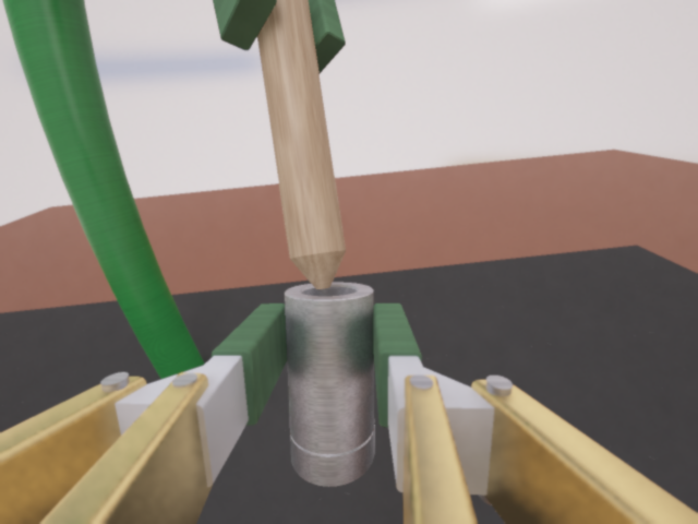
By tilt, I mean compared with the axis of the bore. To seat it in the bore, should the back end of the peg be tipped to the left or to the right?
right

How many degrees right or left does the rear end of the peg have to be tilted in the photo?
7° right.

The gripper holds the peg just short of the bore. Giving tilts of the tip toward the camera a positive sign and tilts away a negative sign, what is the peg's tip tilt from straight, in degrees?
+7°

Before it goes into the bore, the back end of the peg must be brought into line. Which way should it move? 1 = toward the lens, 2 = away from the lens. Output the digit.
1

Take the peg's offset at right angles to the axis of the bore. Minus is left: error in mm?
-2.3 mm

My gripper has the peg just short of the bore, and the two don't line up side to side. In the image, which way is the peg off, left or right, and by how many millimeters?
Left, 2.3 mm

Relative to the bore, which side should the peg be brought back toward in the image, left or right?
Right
